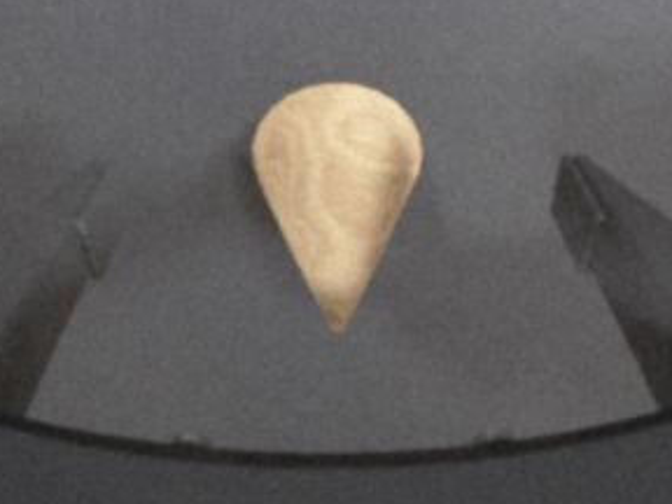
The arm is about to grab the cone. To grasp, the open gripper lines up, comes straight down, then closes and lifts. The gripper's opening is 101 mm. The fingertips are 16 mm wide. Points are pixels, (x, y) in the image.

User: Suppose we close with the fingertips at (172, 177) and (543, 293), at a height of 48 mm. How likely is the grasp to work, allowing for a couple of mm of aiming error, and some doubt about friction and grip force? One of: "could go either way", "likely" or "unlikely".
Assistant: could go either way
